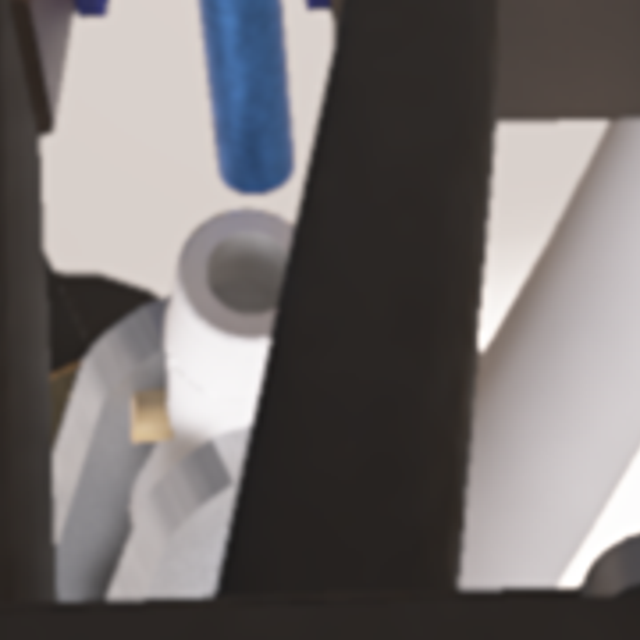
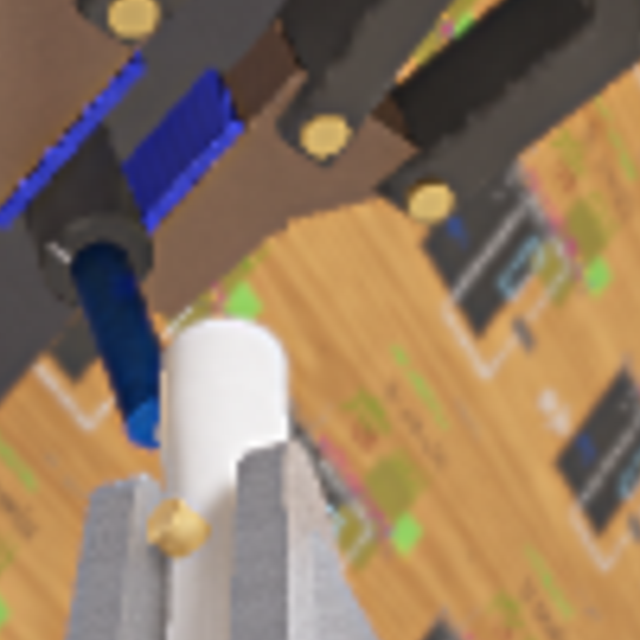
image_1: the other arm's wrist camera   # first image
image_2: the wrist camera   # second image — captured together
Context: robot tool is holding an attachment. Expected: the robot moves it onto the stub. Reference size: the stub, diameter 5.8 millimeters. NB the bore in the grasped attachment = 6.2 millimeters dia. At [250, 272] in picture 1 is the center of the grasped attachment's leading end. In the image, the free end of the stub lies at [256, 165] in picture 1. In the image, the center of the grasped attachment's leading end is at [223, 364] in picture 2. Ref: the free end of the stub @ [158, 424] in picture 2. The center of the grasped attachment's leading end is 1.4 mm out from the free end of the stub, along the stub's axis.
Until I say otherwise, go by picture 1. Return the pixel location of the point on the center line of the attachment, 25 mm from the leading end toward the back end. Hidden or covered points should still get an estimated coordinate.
[212, 422]
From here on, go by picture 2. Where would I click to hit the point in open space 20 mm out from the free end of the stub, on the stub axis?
[219, 587]
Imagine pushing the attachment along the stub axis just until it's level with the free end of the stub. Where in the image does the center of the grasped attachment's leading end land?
[219, 354]
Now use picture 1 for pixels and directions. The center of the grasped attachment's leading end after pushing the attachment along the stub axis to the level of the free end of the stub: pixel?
[248, 260]
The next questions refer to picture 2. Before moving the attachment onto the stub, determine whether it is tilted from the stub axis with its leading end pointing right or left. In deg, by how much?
right, 15°
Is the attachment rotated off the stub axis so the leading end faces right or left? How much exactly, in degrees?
right, 15°
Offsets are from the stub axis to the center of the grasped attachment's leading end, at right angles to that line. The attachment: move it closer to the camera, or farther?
Farther
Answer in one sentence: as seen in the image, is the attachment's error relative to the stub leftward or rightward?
Its error is rightward.
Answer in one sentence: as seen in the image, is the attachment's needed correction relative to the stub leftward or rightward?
Its needed correction is leftward.
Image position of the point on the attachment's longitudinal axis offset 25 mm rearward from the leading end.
[221, 583]
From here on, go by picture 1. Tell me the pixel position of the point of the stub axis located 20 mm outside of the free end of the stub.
[273, 335]
